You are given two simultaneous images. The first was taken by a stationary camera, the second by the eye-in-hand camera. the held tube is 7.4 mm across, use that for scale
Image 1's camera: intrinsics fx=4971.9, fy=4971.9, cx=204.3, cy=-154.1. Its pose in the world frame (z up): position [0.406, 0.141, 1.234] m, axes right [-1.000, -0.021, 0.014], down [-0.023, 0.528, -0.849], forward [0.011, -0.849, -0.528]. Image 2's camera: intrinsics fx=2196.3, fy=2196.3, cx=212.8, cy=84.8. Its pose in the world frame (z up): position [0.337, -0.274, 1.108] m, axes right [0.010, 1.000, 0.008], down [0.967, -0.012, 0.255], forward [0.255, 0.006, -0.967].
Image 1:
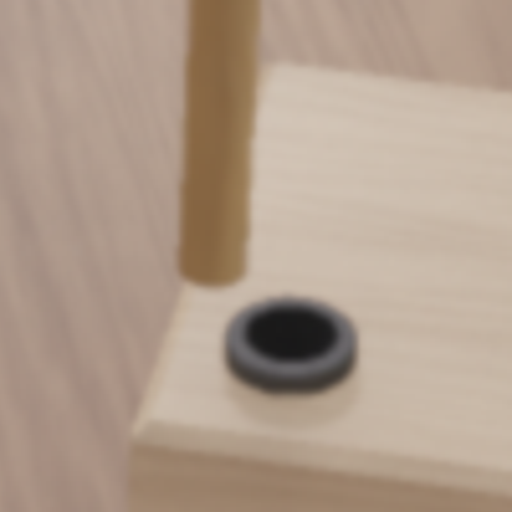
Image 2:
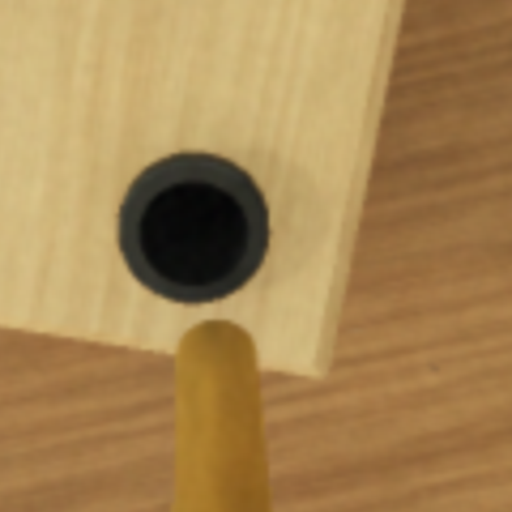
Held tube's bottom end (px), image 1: [212, 267]
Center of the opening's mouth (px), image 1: [291, 334]
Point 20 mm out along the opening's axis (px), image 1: [295, 179]
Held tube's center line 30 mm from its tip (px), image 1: [223, 28]
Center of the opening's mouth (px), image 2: [193, 234]
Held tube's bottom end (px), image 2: [216, 358]
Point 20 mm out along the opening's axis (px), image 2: [193, 310]
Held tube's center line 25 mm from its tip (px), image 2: [221, 471]
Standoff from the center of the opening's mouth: 9.9 mm
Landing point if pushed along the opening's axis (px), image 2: [215, 318]
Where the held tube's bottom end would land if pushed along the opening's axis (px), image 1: [211, 343]

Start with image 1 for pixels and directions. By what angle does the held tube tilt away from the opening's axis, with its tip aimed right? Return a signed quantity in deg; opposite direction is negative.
-1

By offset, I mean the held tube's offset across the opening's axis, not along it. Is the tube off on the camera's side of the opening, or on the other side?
the camera's side

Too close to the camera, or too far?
Too close.

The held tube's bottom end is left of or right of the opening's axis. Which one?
Left
